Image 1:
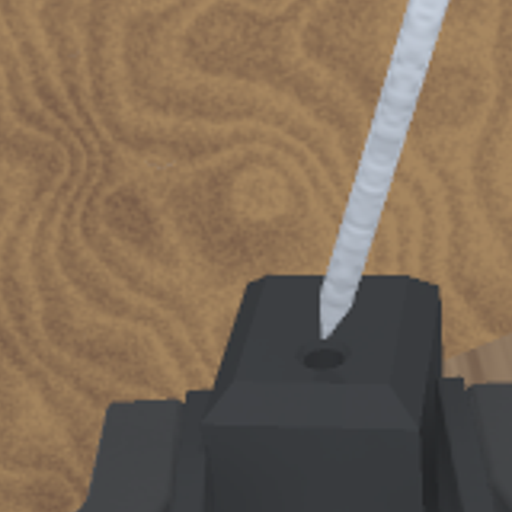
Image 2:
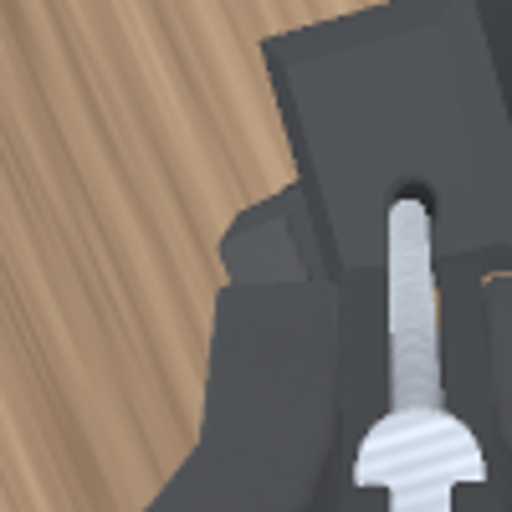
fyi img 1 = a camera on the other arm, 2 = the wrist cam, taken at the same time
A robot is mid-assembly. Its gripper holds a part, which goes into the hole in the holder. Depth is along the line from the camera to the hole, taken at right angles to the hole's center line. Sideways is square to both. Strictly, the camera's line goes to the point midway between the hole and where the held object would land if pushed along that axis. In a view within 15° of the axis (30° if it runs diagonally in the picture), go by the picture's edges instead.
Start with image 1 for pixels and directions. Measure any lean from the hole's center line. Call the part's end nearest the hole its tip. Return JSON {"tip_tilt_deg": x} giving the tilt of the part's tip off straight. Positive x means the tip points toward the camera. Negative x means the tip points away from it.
{"tip_tilt_deg": -8}
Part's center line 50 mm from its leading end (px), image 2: (414, 356)
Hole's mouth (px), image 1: (323, 353)
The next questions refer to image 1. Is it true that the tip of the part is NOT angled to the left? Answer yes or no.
no
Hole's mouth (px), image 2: (412, 206)
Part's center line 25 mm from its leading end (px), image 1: (407, 70)
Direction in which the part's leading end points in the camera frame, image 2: [0.00, -0.14, 0.99]
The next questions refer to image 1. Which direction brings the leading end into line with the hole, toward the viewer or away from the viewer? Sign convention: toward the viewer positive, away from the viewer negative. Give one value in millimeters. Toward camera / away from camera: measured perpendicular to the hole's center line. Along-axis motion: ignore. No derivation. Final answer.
0.0
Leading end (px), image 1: (324, 337)
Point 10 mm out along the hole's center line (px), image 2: (367, 230)
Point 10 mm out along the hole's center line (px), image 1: (314, 244)
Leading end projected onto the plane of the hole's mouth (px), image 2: (414, 205)
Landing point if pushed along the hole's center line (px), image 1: (325, 353)
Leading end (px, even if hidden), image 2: (407, 208)
